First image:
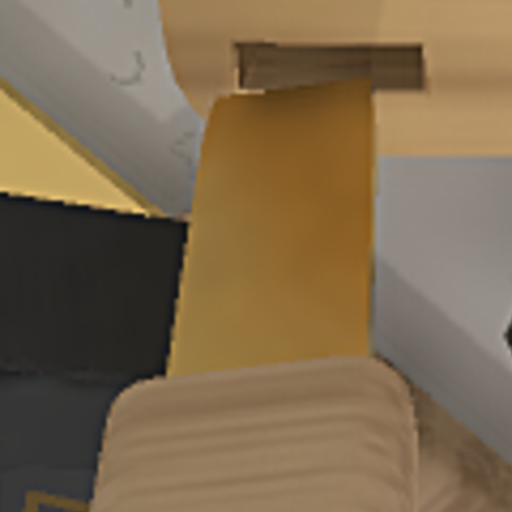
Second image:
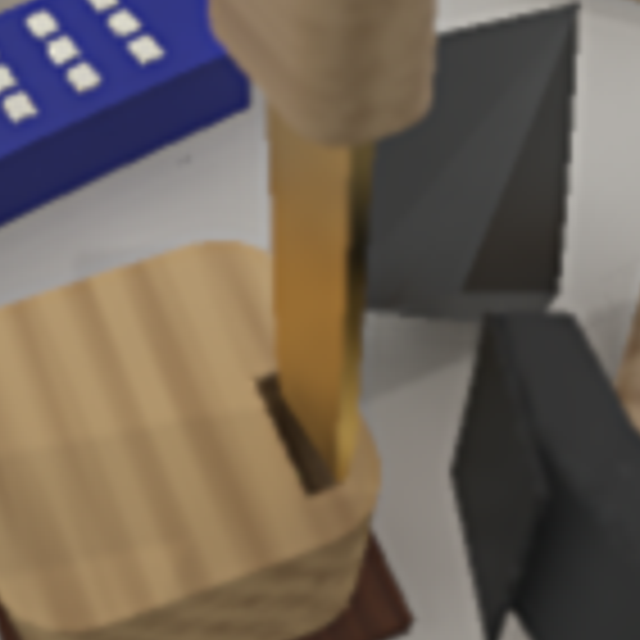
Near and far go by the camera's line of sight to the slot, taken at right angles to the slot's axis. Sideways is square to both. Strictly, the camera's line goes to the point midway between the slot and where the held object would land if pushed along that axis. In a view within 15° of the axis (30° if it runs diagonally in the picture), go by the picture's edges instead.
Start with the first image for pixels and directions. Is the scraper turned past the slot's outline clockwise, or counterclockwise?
counterclockwise
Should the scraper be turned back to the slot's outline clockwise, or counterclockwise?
clockwise
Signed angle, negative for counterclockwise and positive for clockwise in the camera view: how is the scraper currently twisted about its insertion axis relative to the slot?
-5.0°
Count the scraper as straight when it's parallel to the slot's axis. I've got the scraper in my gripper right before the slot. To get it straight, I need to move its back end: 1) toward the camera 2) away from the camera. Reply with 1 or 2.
2
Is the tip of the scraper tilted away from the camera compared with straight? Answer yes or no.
yes
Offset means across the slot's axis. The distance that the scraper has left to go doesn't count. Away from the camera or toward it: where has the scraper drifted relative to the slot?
Away from it
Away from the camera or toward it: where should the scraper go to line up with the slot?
Toward it
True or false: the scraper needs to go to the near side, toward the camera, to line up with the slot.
True
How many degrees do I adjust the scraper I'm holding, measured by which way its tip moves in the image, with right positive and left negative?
6.3°
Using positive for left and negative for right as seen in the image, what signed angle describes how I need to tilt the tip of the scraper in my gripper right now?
-6.3°
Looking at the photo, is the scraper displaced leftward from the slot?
Yes
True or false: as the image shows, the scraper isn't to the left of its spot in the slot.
False
